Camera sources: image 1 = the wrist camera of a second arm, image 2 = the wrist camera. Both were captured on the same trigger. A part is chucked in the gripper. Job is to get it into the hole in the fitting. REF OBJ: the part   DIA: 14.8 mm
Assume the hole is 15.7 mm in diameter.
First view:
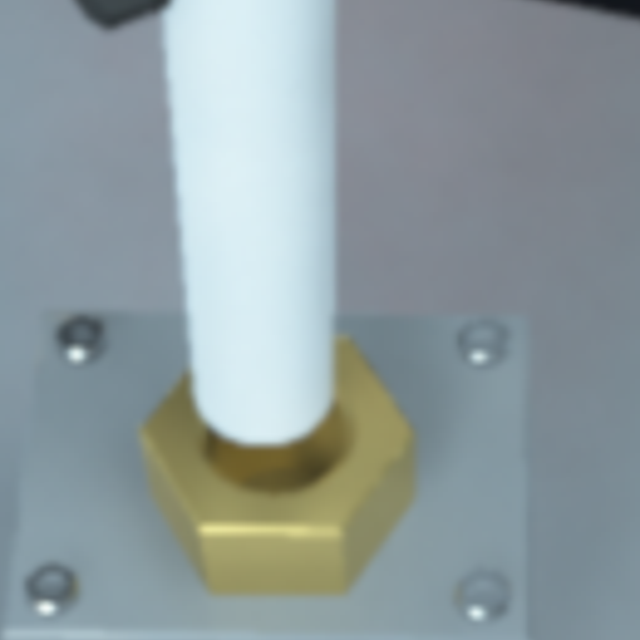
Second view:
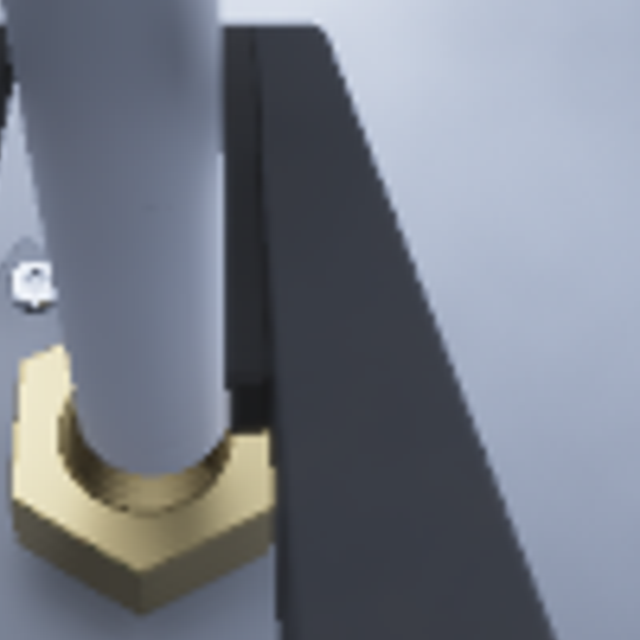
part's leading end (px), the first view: [264, 388]
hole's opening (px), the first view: [276, 429]
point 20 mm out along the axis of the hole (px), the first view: [265, 314]
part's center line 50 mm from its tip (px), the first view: [250, 31]
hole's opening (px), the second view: [144, 433]
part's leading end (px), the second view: [153, 406]
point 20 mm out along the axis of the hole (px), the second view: [143, 347]
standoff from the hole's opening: 8 mm
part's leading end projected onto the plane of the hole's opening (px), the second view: [153, 437]
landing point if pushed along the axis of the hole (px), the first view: [268, 429]

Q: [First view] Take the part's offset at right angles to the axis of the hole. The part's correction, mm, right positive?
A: 1 mm

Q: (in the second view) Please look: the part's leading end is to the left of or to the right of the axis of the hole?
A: right

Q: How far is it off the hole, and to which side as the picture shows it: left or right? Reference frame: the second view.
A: 1 mm to the right
